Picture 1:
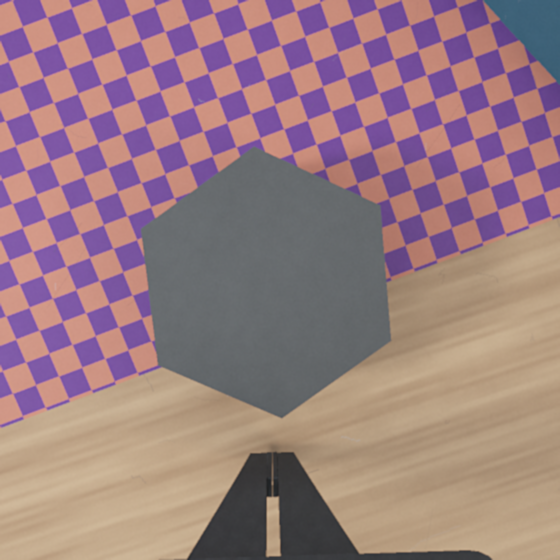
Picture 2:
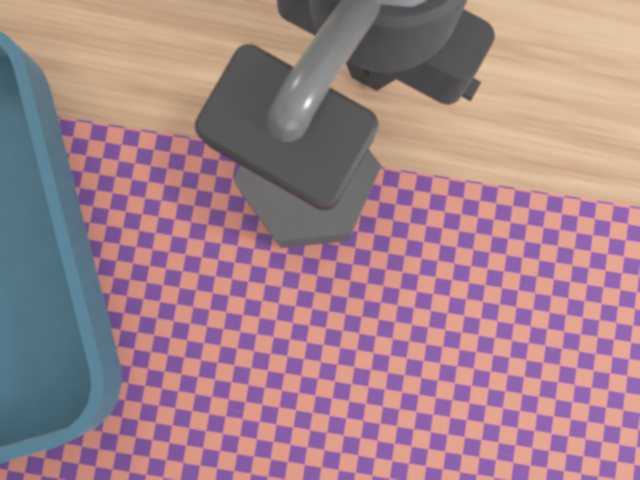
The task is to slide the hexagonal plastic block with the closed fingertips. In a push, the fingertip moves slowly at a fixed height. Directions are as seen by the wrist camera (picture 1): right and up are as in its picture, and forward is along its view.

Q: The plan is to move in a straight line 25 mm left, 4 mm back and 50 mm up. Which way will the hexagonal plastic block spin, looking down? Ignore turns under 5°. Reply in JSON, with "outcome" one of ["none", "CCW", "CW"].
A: {"outcome": "CW"}
